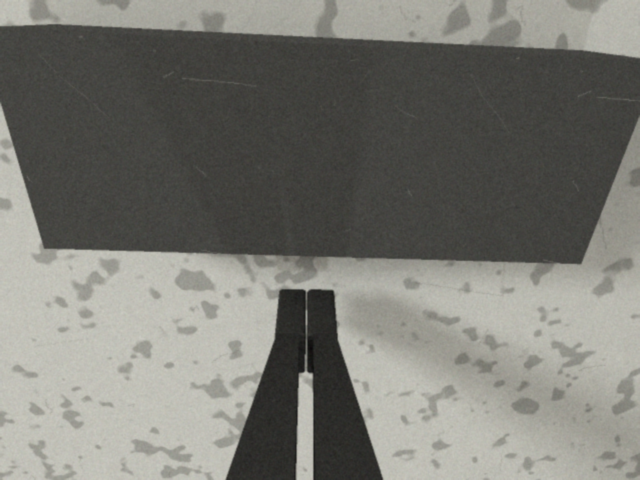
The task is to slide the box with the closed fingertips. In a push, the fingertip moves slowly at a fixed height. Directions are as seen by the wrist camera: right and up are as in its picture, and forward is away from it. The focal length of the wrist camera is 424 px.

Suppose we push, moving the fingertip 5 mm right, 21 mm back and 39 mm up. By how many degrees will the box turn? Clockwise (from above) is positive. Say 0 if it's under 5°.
0

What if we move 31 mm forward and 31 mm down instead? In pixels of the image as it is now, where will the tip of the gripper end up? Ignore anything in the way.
(309, 377)

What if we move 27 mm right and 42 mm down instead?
(395, 447)

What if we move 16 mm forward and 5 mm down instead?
(308, 314)
